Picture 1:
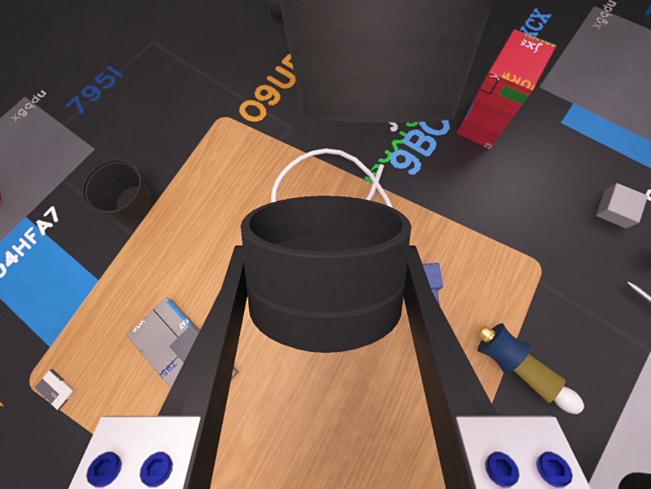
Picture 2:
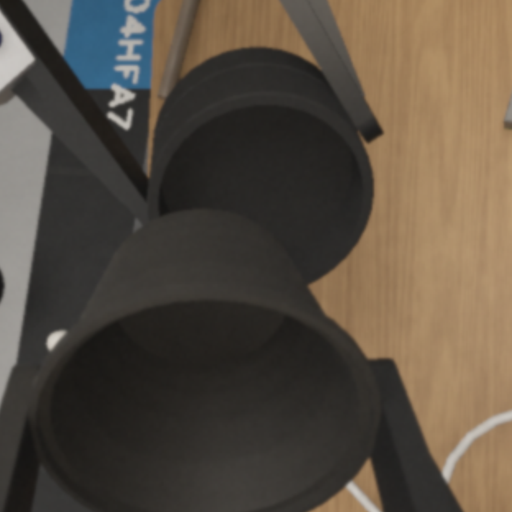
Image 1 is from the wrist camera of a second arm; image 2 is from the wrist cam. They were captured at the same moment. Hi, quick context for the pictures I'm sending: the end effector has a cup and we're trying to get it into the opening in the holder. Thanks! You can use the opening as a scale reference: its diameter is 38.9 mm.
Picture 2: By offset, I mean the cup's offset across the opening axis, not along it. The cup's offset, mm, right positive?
-12 mm
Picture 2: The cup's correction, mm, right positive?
12 mm
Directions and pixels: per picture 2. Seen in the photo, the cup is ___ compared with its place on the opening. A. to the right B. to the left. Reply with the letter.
B
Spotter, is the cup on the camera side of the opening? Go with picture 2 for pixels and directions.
No
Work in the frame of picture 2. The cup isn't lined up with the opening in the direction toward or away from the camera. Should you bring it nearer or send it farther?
Nearer
